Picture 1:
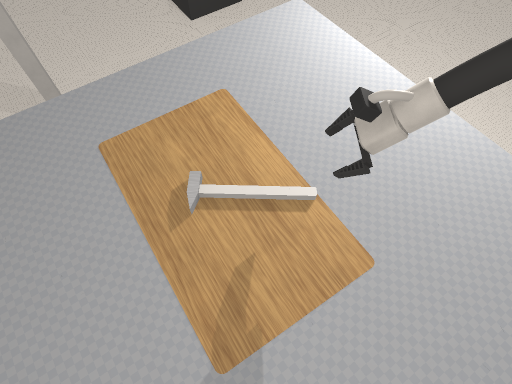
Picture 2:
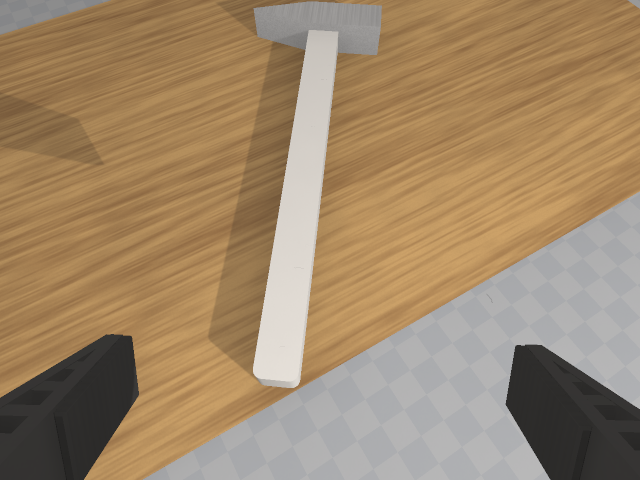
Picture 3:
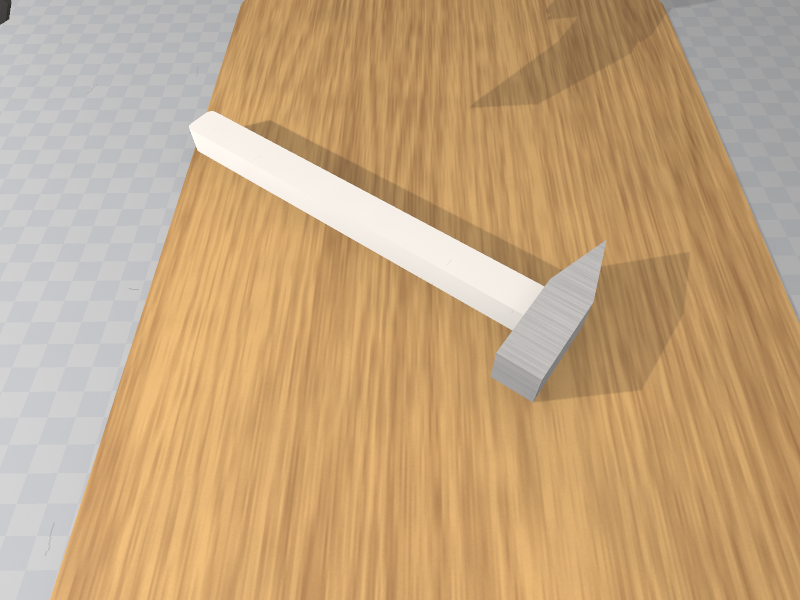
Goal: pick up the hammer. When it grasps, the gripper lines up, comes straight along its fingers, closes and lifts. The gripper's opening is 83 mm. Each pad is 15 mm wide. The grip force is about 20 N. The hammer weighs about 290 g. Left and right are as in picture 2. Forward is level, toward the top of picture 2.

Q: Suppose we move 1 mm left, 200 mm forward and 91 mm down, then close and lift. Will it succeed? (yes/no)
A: yes
